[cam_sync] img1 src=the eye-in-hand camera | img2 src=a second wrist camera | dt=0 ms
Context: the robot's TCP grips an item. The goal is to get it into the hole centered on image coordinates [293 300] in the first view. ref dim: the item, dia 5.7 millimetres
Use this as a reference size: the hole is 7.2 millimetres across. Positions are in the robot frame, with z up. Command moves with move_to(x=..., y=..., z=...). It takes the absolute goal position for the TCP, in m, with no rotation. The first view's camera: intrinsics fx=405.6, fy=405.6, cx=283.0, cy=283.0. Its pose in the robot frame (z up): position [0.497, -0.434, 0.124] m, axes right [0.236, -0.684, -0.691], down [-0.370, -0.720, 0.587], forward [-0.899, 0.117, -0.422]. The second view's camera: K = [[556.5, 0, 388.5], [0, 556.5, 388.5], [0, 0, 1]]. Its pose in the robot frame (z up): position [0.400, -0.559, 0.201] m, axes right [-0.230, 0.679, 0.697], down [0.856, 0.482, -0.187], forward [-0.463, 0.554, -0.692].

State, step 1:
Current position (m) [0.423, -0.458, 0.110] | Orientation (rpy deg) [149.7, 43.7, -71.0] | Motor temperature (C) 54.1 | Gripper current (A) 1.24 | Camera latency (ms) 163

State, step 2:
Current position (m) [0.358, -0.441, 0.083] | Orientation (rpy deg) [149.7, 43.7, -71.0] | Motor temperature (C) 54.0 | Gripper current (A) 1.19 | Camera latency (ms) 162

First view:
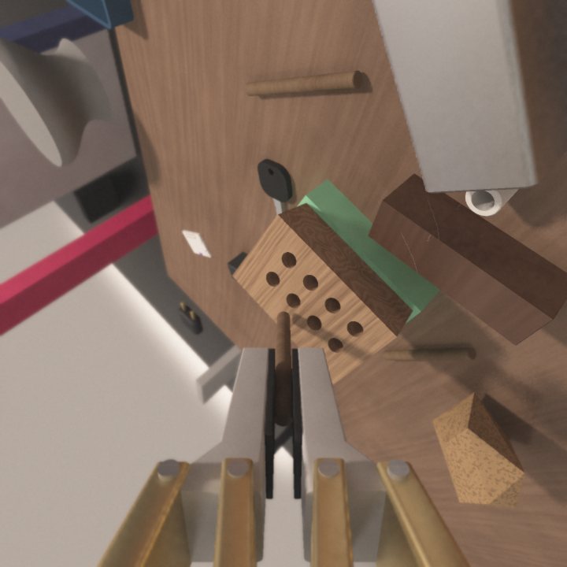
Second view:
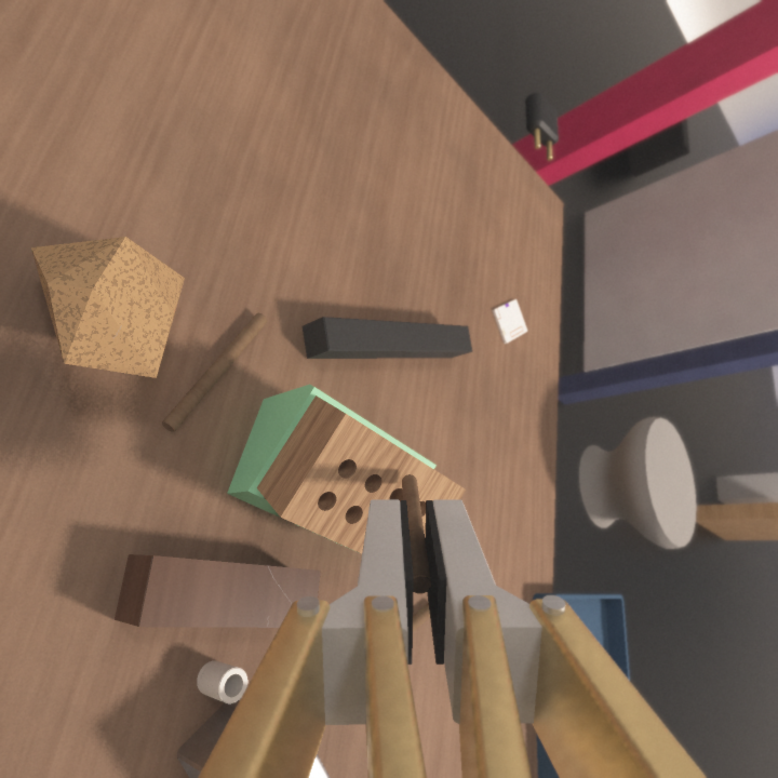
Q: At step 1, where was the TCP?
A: [0.423, -0.458, 0.110]

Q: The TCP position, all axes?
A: [0.358, -0.441, 0.083]

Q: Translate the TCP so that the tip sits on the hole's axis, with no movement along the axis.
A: move_to(x=0.365, y=-0.439, z=0.080)
